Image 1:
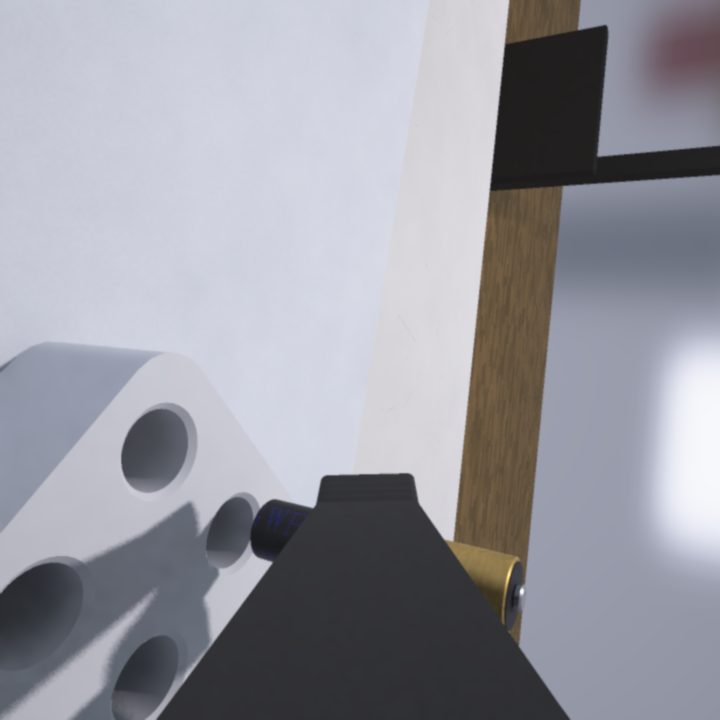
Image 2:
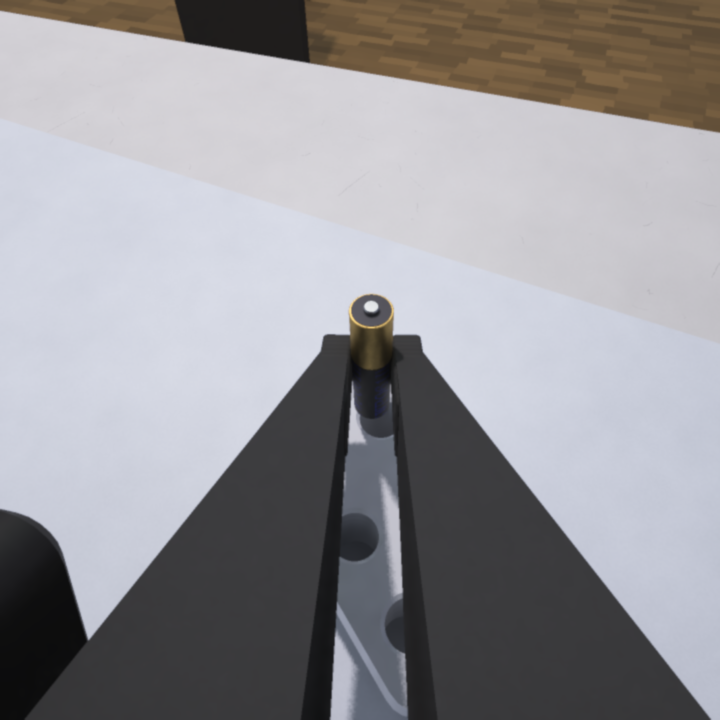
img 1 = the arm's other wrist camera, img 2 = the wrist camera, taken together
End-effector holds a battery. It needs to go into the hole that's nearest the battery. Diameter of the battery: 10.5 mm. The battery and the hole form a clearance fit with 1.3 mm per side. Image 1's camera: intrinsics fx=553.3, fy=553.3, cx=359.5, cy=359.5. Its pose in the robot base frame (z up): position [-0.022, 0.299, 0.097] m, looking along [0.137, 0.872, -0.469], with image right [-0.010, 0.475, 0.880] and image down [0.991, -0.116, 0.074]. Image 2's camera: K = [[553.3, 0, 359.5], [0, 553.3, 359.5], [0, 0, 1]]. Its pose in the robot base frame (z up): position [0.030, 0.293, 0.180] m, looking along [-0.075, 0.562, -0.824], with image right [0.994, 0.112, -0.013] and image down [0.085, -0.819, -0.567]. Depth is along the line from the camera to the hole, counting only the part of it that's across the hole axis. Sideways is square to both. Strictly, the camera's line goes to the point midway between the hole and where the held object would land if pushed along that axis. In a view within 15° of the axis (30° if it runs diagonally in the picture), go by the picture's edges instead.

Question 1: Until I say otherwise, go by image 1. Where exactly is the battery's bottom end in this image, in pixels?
(267, 528)
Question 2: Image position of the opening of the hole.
(235, 533)
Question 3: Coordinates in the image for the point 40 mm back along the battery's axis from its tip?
(486, 588)
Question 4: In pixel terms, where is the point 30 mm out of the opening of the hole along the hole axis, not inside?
(379, 574)
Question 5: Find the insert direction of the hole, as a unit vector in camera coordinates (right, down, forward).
[-0.88, -0.07, 0.47]
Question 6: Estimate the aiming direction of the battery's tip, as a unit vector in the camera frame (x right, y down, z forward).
[-0.87, -0.07, 0.48]
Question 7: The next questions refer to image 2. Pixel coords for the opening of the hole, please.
(381, 416)
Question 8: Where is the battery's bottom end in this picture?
(371, 403)
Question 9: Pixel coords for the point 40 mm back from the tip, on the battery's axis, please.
(371, 320)
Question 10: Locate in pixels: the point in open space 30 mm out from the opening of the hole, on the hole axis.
(383, 361)
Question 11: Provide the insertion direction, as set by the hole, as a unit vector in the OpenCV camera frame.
[0.01, 0.57, 0.82]
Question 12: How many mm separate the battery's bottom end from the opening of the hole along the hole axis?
7.6 mm
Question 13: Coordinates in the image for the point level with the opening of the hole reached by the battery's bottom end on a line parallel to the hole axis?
(371, 416)
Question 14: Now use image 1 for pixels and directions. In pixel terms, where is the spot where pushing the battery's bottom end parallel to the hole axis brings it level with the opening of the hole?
(235, 519)
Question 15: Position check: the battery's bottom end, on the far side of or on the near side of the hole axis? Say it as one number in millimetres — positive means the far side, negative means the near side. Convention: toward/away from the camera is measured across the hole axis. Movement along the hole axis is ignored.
-1.5
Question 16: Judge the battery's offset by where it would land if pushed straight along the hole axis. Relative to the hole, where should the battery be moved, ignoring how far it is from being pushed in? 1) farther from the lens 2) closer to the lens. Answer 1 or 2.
1
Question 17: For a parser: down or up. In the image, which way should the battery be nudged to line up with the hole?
down
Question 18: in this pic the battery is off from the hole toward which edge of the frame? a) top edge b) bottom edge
a
